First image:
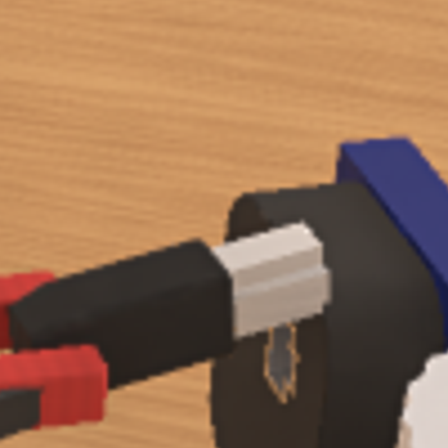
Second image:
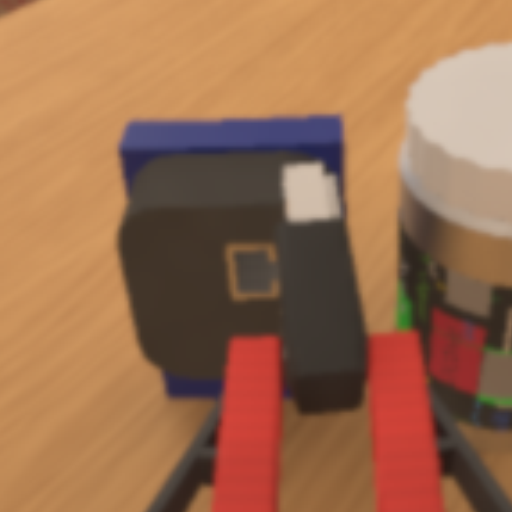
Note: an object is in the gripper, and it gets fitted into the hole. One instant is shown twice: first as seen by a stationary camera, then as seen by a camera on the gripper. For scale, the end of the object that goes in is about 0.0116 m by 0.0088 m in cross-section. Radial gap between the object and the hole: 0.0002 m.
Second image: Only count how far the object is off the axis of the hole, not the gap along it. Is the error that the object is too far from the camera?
No

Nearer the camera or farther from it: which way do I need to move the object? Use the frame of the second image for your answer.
Farther from it.

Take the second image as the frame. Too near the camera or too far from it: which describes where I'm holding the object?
Too near the camera.

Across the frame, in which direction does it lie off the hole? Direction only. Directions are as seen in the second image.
right

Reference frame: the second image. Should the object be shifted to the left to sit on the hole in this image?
Yes

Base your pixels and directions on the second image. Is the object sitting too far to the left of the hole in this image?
No

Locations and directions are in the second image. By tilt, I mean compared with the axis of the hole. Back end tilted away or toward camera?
away

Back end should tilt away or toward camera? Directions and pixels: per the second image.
toward

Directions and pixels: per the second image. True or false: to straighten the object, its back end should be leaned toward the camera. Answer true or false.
true

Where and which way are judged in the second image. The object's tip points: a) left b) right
a

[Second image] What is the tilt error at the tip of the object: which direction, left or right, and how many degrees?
Left, 5°
